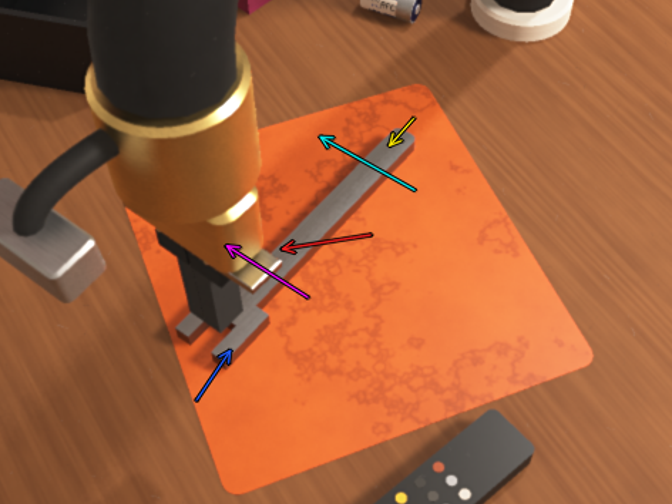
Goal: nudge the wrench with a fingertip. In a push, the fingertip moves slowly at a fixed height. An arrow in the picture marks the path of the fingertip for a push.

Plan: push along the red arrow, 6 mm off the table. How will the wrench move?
It slides along with almost no turn.
